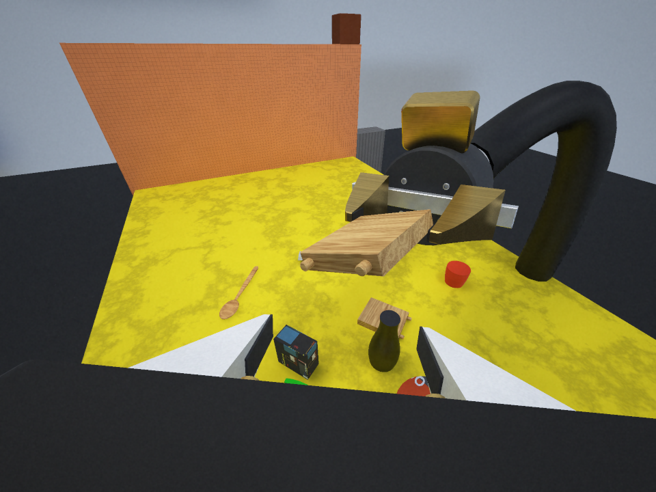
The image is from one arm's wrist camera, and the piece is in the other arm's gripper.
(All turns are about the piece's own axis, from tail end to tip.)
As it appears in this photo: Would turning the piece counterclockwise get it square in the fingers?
No
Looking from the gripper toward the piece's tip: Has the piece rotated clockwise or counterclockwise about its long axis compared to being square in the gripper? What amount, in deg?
16 deg clockwise
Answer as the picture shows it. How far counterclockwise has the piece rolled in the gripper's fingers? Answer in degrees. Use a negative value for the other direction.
+16
